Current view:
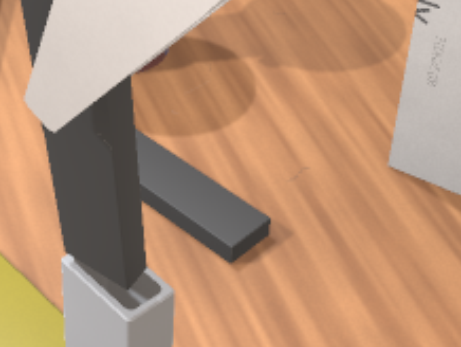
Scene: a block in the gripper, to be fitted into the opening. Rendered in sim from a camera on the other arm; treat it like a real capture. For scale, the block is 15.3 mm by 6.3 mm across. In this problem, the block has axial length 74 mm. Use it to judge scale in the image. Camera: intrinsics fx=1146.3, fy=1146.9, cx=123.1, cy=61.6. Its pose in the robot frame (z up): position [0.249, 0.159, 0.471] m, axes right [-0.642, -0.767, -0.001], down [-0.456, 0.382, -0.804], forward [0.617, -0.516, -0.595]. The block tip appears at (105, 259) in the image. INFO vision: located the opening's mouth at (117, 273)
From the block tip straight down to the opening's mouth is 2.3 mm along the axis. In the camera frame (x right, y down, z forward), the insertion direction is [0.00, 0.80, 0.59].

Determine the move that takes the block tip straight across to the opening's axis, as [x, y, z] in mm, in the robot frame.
[-2.5, -0.8, 0.0]
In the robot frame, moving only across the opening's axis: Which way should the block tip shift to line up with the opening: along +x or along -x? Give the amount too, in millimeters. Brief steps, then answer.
Move right ≈ 2.2 mm, along [-0.63, -0.78, 0.00]
Move to the far side ≈ -1.4 mm, along [0.78, -0.63, 0.00]
x: 2.2 × -0.63 + -1.4 × 0.78 = -2.5 mm
So: 2.5 mm -x
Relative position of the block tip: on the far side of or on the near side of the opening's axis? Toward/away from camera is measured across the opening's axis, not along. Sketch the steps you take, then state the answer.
Tip at (105, 259), opening at (117, 273)
Gap along the axis ≈ 2.3 mm
Pushed straight in, it lands at (105, 268)
Its miss has a component of 5.6 px to the far side
Scale that way ≈ 3.88 px/mm
Offset = 5.6 / 3.88 = 1.4 mm
So: Far side
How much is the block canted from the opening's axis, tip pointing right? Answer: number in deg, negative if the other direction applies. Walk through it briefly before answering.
Tip at (105, 259)
30 mm back along its center line: (92, 163)
If it were straight, that would be at (103, 139)
The difference has a component of 10.9 px left
At about 5.79 px/mm, that's 10.9 / 5.79 = 1.9 mm
Its top leans asin(1.9 / 30) = 4° that way, so its tip points right
So: 4
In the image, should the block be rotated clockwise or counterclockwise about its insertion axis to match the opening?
clockwise
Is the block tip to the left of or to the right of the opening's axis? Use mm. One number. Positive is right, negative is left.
-2.2
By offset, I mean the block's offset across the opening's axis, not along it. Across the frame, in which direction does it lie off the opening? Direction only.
left
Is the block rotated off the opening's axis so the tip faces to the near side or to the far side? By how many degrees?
11° to the far side
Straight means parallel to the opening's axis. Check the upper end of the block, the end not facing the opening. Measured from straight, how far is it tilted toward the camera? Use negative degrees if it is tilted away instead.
11°
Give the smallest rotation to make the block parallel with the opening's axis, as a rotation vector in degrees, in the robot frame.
[10, 6, 0]
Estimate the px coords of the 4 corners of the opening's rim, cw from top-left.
(70, 258), (105, 237), (165, 289), (129, 312)
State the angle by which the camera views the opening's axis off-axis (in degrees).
43
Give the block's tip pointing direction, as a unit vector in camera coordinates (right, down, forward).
[0.06, 0.68, 0.73]
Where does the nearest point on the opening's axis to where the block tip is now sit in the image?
(117, 265)
